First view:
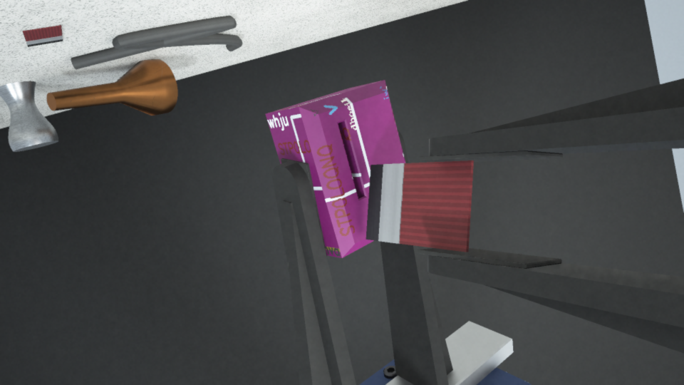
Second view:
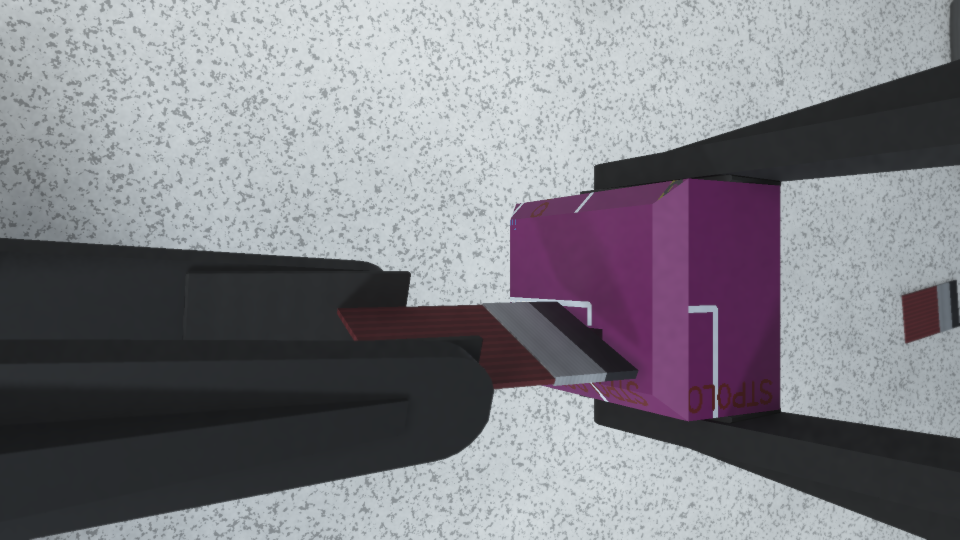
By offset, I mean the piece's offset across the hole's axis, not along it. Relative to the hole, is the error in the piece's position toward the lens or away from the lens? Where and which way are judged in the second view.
Toward the lens
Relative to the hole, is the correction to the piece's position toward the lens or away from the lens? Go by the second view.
Away from the lens
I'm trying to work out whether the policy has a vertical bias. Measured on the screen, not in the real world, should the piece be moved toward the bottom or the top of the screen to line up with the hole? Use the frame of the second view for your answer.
Top
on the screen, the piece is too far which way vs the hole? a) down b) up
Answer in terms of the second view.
a
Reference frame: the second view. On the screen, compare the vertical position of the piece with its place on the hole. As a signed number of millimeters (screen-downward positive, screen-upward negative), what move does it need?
-1 mm
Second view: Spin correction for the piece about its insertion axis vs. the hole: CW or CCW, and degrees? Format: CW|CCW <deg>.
CCW 24
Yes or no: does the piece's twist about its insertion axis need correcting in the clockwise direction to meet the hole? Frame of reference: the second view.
No
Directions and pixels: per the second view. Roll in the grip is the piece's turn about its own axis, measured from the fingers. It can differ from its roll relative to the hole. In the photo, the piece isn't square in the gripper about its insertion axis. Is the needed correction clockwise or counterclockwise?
Counterclockwise
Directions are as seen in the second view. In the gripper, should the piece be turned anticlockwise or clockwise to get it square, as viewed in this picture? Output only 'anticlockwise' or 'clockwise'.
anticlockwise
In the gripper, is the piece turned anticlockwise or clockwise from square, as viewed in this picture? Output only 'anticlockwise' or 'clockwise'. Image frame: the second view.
clockwise
